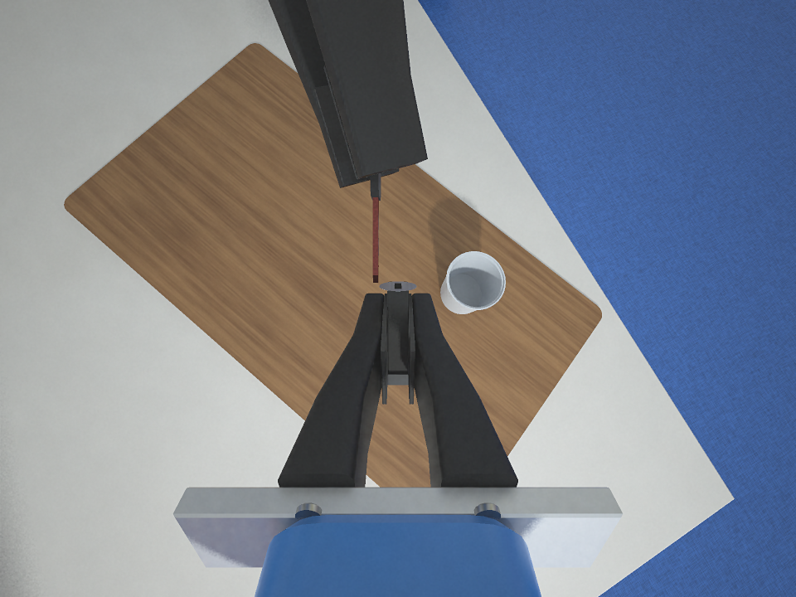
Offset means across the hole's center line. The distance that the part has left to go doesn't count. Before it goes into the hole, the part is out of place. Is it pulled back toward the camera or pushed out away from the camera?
Pushed out

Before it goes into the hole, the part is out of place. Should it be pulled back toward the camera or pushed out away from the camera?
Pulled back

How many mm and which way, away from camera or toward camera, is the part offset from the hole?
4 mm away from the camera.

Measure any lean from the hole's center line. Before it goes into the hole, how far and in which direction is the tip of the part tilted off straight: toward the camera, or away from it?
10° toward the camera

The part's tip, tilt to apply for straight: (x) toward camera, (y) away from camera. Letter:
y

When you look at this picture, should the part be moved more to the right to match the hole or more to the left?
right

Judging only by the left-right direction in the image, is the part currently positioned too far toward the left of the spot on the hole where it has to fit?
Yes

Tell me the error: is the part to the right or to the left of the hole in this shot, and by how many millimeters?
To the left, 8 millimeters
